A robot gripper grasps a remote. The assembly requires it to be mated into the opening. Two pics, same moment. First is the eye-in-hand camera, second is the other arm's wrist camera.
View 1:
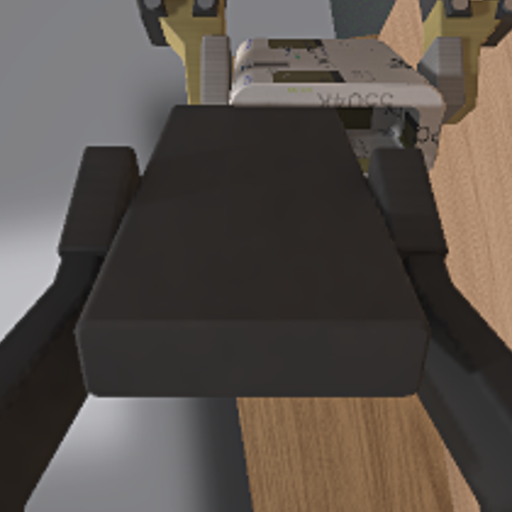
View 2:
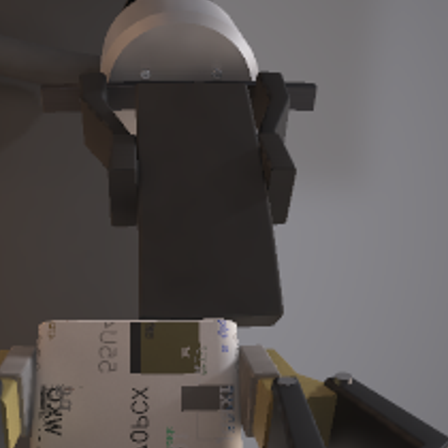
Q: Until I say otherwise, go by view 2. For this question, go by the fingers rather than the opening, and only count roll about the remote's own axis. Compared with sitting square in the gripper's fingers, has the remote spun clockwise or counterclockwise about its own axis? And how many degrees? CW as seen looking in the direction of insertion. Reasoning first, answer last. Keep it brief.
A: Across its leading end, its midline runs from [140, 324] to [278, 320]
Square in the fingers, that would run from [140, 324] to [278, 320]
So it's rolled about 0°
Answer: 0°
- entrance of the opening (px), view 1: [334, 132]
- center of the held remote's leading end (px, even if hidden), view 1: [254, 127]
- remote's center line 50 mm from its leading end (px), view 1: [253, 211]
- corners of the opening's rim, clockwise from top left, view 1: [249, 105], [421, 106], [414, 158], [249, 157]
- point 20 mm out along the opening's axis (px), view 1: [344, 158]
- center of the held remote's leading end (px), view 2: [210, 323]
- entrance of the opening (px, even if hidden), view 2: [138, 332]
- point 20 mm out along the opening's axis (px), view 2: [138, 272]
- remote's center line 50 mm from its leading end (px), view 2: [200, 183]
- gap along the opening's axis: 2.0 mm
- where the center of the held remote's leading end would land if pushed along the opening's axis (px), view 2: [211, 329]
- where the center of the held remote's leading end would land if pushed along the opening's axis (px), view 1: [254, 125]
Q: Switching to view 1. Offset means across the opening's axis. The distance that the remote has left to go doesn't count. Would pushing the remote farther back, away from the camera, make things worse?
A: No
